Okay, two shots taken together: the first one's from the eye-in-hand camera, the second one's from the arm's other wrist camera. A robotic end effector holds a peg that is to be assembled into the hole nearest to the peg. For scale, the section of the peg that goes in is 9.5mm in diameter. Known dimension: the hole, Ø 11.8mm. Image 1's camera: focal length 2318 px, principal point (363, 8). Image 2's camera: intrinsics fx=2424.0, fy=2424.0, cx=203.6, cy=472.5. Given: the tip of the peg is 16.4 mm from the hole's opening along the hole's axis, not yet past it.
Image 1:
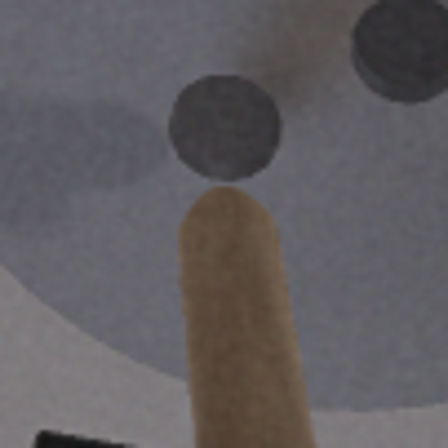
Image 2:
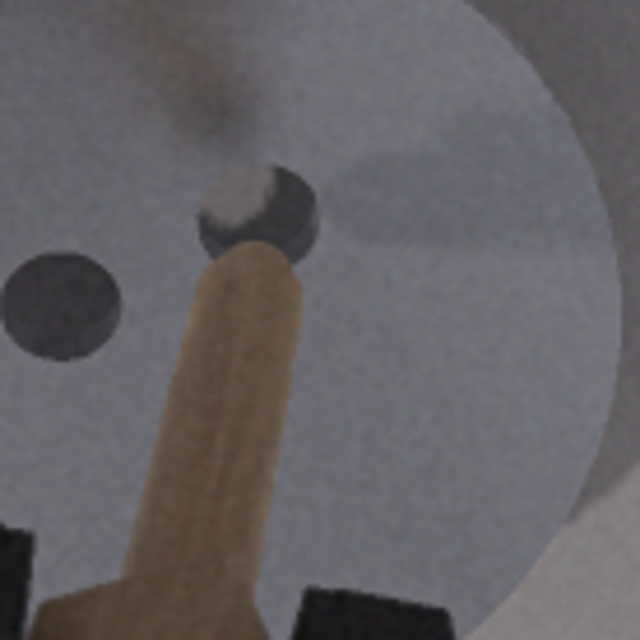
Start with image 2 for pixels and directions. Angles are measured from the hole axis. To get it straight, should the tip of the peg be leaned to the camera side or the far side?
Lean it 3° to the camera side.
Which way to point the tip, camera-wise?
Toward the camera.
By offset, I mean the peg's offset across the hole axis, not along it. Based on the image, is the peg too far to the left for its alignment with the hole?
Yes
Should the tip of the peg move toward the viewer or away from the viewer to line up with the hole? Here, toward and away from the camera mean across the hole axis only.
away
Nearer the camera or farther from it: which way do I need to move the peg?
Farther from it.
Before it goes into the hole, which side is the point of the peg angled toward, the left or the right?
It's angled toward the right.
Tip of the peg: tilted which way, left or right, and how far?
9° to the right
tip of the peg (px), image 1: (224, 214)
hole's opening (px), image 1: (225, 128)
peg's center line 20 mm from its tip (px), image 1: (236, 306)
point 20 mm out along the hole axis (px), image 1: (200, 203)
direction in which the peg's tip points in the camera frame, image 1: [-0.11, -0.32, 0.94]
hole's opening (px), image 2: (259, 221)
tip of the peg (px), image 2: (255, 272)
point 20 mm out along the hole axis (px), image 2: (277, 318)
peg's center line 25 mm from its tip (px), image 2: (226, 405)
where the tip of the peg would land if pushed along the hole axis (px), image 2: (241, 195)
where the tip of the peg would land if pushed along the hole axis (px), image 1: (242, 152)
